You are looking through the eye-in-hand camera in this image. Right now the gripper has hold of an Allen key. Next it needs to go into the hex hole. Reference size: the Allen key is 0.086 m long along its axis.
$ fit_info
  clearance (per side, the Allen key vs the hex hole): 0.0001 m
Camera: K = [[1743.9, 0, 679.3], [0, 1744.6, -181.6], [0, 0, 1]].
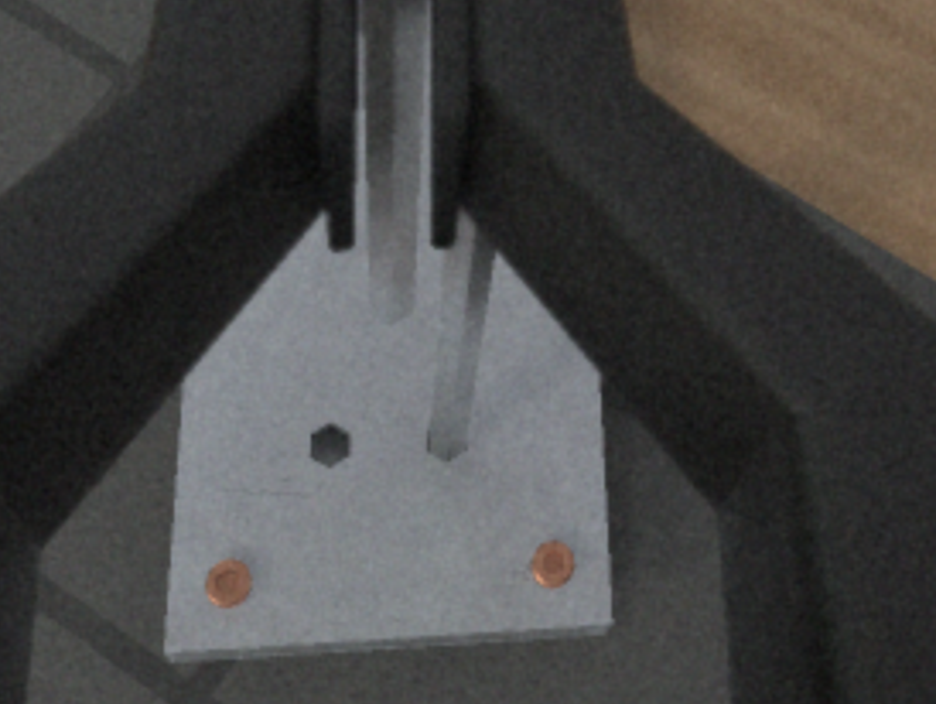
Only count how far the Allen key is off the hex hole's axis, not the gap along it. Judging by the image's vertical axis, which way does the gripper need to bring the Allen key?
Down
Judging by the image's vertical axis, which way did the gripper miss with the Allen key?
Up
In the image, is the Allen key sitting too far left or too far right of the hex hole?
Right
